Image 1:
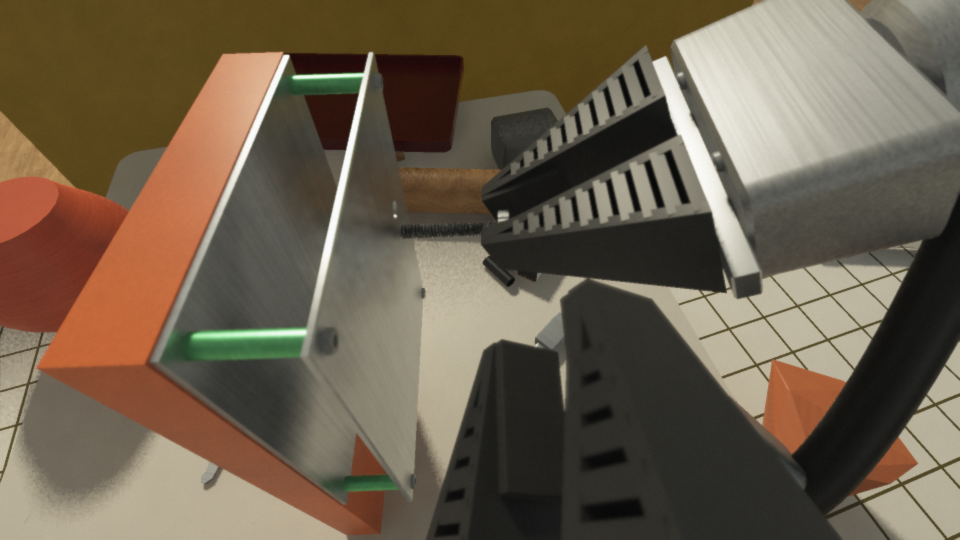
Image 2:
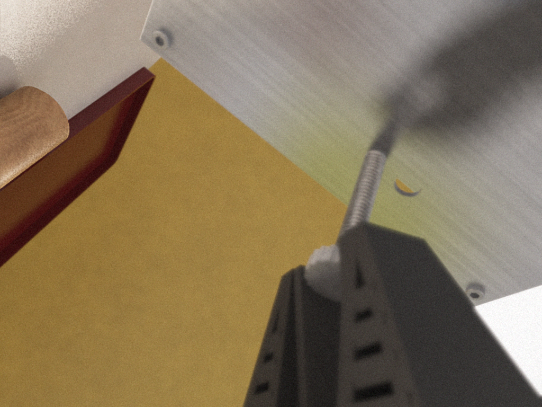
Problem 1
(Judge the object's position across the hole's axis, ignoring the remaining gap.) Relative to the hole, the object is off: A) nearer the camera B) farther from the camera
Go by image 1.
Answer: B
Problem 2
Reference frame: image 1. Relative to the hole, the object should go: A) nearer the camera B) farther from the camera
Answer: A
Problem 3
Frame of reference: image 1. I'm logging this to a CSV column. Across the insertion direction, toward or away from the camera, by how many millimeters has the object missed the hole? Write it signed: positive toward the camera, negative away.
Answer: -7.2
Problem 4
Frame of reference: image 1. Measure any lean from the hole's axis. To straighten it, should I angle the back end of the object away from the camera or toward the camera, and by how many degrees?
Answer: Away from the camera, 4.1 degrees
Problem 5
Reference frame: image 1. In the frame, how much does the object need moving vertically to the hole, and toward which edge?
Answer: 7.6 mm, toward the top edge
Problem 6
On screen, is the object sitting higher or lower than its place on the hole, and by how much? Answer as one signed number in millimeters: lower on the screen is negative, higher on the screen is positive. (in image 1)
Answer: -7.6 mm
